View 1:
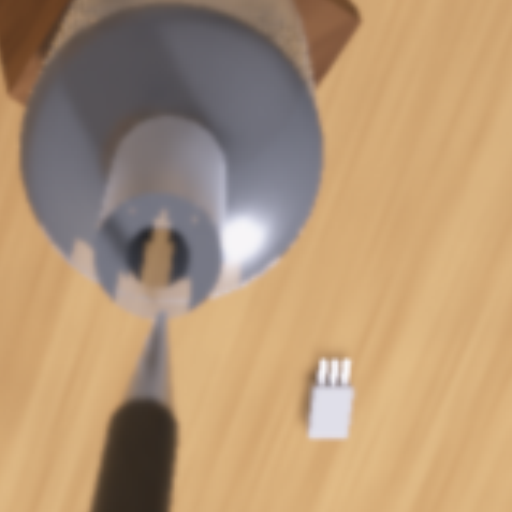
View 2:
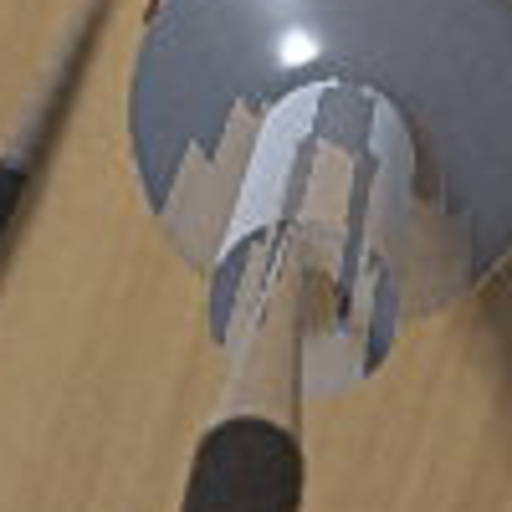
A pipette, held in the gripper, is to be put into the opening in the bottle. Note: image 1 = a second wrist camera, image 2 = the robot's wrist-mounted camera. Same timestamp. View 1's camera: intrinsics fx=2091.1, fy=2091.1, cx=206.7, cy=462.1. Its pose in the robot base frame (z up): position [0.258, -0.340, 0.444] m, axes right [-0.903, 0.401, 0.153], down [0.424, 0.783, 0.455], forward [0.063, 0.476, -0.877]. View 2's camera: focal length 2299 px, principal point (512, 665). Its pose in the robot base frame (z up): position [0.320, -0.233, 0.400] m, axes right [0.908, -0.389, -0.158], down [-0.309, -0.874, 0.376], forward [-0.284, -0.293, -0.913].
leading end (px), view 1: (162, 315)
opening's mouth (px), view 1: (158, 256)
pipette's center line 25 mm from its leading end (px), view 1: (150, 386)
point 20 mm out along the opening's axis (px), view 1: (151, 312)
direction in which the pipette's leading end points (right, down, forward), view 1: [0.02, -0.33, 0.94]
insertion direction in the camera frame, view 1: [0.01, -0.36, 0.93]
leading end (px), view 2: (293, 234)
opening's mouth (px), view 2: (303, 311)
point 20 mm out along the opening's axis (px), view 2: (280, 417)
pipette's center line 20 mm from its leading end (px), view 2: (273, 343)
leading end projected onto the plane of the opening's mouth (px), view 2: (295, 229)
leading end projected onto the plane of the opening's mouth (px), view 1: (162, 312)
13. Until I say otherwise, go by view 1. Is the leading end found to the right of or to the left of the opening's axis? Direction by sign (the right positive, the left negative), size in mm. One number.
1
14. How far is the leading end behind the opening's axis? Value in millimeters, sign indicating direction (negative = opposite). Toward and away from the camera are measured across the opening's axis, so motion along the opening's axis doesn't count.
6
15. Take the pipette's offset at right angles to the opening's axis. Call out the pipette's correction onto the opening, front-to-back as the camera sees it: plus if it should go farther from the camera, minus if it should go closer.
-6 mm
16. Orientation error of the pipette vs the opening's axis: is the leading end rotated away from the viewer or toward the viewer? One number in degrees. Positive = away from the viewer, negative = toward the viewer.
2
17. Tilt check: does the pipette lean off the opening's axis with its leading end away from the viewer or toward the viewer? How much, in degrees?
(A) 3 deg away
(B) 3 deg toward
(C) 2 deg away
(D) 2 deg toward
C
